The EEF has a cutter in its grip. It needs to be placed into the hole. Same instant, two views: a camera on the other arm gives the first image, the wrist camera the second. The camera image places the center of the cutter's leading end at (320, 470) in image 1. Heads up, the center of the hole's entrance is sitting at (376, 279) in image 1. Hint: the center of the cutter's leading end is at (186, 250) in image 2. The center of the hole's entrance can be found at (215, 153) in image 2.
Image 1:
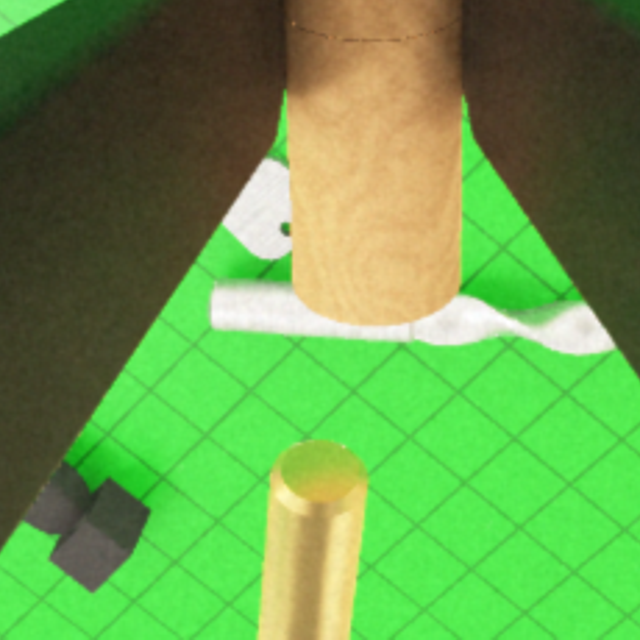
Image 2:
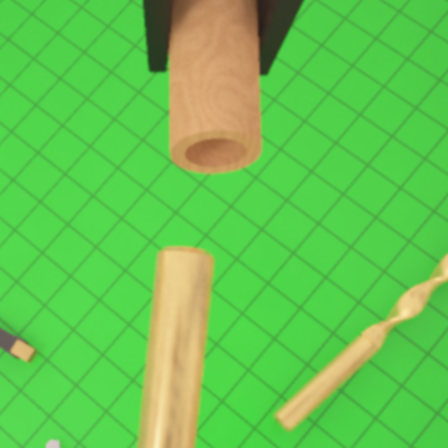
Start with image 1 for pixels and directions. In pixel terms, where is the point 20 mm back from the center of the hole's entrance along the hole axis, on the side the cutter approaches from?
(378, 437)

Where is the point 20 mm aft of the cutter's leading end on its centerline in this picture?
(307, 594)

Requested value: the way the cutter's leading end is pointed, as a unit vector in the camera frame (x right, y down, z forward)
[0.10, -0.88, -0.46]

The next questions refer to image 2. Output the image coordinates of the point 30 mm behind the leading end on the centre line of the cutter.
(169, 414)

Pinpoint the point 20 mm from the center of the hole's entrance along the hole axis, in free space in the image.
(217, 252)

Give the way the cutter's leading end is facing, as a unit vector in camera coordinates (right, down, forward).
[0.10, -0.99, 0.00]

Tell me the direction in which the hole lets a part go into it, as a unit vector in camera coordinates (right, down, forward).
[-0.01, -0.99, 0.15]

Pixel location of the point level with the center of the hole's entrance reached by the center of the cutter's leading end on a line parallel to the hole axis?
(185, 142)

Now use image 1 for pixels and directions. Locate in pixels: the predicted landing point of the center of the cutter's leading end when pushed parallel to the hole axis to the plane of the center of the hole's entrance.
(315, 301)

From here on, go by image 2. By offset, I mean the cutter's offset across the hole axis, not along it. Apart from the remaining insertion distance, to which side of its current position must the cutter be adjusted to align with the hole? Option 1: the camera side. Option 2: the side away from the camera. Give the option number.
2

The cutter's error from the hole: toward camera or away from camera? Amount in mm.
Toward camera, 4.8 mm.

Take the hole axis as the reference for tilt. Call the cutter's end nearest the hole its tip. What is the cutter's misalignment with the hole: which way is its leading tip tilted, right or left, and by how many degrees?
Right, 7 degrees

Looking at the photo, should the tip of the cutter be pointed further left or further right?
It should be pointed further left.

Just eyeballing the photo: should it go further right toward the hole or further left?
It should go further right.

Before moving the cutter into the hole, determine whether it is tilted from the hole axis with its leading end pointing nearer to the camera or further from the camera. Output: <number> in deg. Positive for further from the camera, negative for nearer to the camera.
-8

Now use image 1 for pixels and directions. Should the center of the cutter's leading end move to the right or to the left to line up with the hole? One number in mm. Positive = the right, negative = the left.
6.4

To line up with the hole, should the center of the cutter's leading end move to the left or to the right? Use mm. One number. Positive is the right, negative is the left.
6.4
